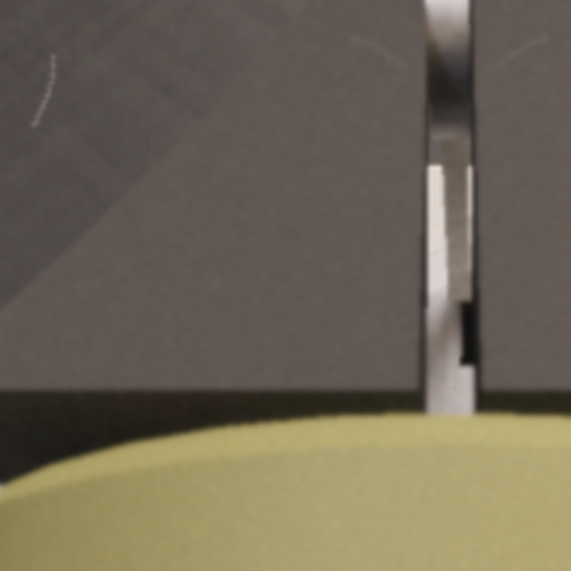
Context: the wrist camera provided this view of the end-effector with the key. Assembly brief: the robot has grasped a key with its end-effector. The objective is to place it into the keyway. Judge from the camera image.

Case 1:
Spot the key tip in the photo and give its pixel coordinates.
[460, 287]

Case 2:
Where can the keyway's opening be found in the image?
[473, 333]

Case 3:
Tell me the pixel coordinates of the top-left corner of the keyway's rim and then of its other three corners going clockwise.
[460, 300], [486, 301], [486, 367], [459, 367]

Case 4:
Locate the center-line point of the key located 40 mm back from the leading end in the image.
[450, 39]

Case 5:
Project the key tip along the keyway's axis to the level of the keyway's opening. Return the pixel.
[460, 293]

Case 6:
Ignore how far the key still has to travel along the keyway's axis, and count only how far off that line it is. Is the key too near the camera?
No

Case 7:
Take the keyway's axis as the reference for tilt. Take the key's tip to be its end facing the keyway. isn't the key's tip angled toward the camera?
yes

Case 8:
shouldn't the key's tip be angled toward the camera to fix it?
no

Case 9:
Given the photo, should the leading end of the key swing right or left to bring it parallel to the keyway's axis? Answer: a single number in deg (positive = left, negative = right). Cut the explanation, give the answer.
+1.8

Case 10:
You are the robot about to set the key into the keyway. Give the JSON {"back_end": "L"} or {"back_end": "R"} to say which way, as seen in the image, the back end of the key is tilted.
{"back_end": "L"}

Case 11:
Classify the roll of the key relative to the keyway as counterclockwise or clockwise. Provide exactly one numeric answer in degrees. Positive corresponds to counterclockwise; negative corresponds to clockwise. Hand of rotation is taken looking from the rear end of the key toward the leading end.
+1.1

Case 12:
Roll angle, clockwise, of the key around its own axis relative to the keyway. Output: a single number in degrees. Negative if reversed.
-1.1

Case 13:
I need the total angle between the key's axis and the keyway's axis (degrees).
9.4°
